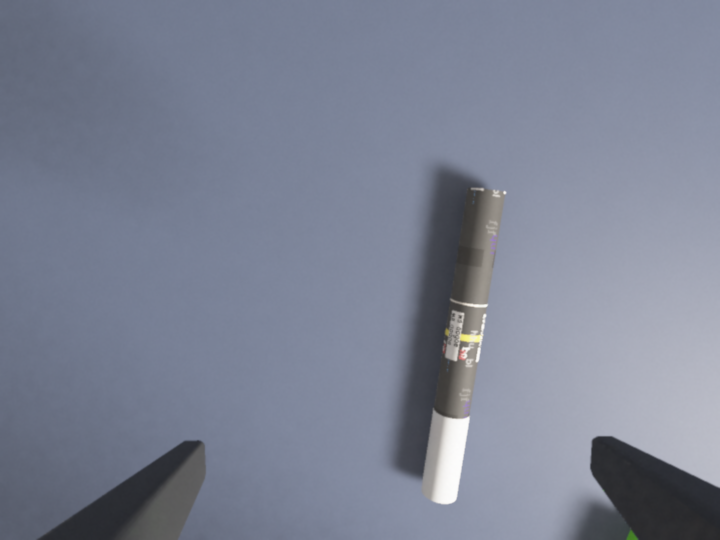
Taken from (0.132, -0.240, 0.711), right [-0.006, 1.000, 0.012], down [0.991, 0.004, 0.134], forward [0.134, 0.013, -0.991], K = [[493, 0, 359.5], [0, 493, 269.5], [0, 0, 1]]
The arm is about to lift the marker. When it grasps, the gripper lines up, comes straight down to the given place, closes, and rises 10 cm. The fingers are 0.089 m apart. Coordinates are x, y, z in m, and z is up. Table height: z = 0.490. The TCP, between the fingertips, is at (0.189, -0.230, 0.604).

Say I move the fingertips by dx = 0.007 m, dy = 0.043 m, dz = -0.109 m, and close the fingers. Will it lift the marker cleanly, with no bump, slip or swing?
Yes

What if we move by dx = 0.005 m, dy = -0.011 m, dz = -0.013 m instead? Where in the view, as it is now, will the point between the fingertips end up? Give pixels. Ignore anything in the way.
(351, 449)

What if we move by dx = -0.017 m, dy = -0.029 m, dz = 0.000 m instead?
(271, 386)

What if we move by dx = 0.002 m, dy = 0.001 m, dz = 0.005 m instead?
(407, 478)

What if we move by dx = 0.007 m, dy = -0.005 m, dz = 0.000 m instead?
(377, 485)
